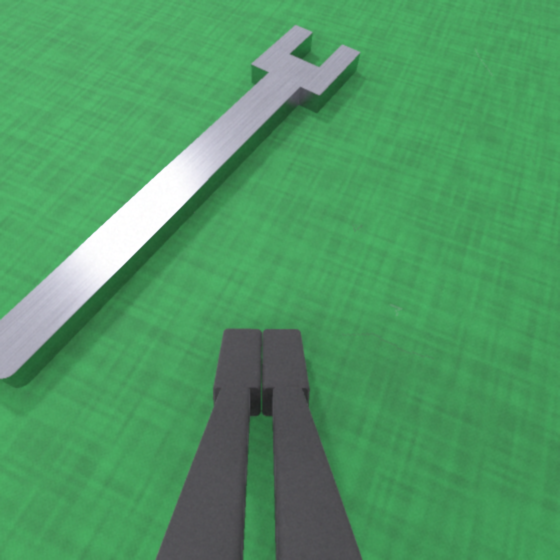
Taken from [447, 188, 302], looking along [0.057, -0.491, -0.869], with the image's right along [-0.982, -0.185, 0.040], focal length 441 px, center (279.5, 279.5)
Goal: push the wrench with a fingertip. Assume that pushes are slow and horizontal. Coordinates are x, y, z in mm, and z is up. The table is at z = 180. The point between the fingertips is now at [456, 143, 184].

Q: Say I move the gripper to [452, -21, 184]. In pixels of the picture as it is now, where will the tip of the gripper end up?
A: [342, 19]

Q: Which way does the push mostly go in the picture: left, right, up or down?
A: up

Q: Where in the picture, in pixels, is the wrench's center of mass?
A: [214, 156]

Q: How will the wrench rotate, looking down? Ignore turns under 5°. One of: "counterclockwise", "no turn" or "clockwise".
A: counterclockwise

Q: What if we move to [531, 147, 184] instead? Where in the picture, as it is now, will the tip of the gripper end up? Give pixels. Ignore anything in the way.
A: [2, 306]
